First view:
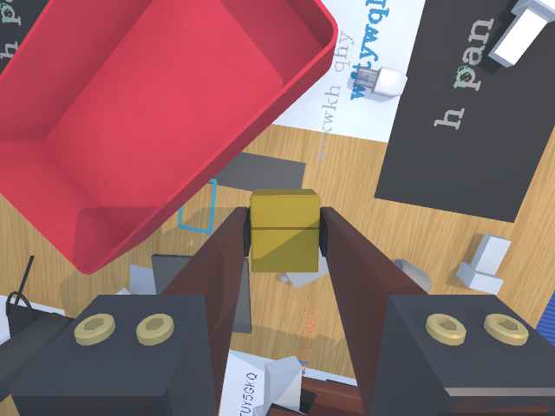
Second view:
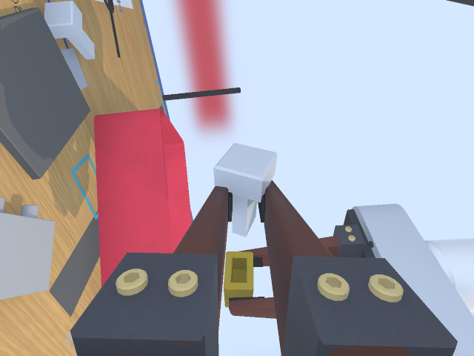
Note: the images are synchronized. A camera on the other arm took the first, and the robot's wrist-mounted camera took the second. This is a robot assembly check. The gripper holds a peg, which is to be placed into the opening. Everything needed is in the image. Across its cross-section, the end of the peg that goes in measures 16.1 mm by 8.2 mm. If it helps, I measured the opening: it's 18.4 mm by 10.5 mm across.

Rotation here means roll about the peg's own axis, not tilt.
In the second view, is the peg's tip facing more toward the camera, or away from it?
away
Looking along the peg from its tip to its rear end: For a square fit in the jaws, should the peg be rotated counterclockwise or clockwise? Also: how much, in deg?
clockwise, 21.7°
